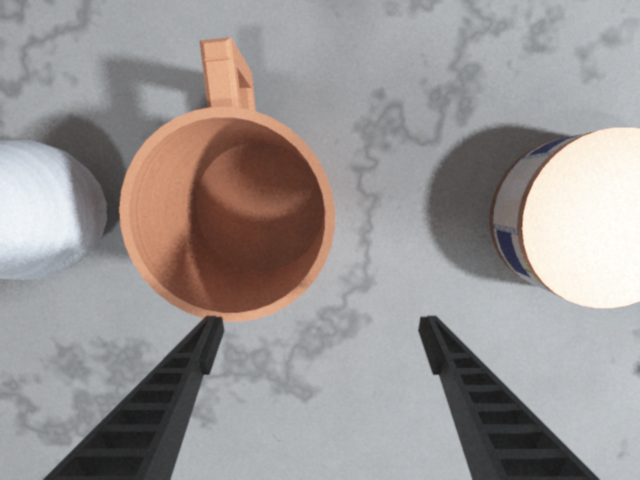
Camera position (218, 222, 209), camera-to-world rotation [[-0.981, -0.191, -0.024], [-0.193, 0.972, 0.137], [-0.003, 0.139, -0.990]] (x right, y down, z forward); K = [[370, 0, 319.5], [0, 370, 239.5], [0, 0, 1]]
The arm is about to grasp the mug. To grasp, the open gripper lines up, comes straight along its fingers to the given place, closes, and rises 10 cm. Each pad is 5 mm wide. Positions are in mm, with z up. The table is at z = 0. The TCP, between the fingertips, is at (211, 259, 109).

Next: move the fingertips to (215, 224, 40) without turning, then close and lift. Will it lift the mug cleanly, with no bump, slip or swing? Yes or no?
Yes

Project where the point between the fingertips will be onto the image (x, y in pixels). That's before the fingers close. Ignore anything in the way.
(326, 192)

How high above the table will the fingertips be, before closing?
40 mm
